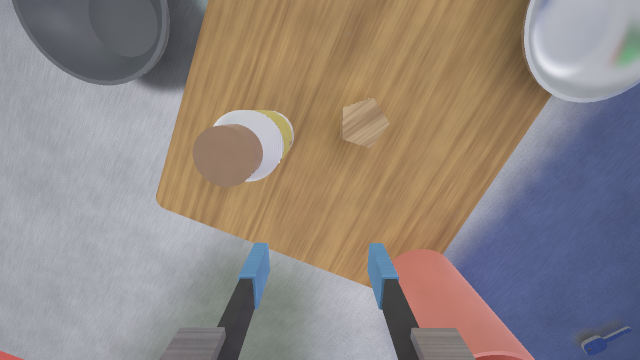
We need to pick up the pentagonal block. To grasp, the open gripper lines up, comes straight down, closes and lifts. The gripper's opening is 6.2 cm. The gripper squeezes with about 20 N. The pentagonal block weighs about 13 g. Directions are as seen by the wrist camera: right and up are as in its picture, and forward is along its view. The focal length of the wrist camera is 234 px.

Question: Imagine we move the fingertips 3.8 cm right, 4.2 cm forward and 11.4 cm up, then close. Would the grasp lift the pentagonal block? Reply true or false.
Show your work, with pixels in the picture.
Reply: Open fingertips: [327, 98] and [404, 99]
Their height above the table: 0.9 cm
Way in: clear.
The fingers overlap it by 1.3 cm from their tips.
Width at the pads: 2.8 cm
Once gripped, the pads press on it about 20° from head-on.
Weight: about 13 g
Center of mass: [361, 123], 1.4 cm horizontally from the middle of where it's gripped
The pads can hold that.
Answer: true

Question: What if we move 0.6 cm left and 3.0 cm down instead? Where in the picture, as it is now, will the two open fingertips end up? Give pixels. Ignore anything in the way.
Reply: [259, 304] and [358, 305]

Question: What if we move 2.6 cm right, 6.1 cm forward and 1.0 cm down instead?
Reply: [313, 246] and [383, 246]

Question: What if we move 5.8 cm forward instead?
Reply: [283, 235] and [354, 235]

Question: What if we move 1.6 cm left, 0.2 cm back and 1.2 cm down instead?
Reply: [243, 277] and [343, 278]
